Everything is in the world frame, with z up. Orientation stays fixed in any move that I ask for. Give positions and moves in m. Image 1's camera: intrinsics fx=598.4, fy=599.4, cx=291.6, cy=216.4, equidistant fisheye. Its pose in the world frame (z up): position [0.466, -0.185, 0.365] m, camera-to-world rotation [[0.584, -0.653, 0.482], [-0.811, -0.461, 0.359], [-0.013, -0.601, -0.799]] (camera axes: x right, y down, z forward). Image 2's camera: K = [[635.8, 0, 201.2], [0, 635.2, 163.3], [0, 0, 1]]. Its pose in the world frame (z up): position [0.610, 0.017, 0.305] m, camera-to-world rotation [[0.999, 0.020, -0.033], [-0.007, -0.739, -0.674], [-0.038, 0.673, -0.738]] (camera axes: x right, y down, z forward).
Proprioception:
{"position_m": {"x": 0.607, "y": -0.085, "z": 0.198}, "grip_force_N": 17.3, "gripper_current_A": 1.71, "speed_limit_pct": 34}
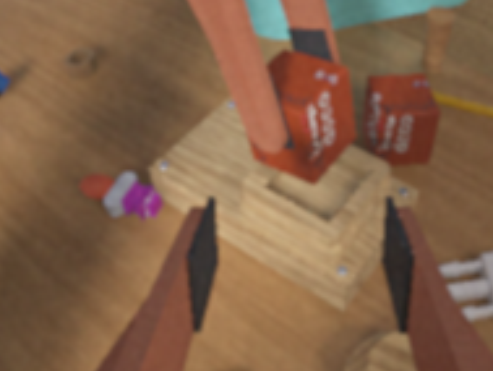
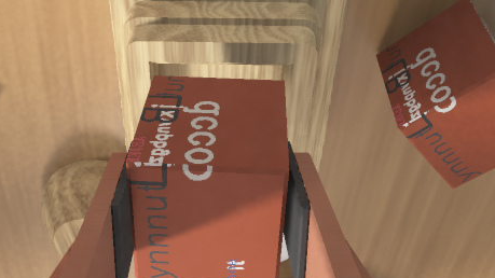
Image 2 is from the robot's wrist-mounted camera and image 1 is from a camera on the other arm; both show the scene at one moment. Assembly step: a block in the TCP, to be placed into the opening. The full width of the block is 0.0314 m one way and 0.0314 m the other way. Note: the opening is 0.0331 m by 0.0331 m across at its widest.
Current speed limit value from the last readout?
34%
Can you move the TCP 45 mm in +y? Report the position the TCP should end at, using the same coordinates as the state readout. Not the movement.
{"x": 0.607, "y": -0.040, "z": 0.198}
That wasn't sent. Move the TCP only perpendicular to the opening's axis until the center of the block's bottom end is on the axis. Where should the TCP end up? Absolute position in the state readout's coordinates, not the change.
{"x": 0.607, "y": -0.091, "z": 0.198}
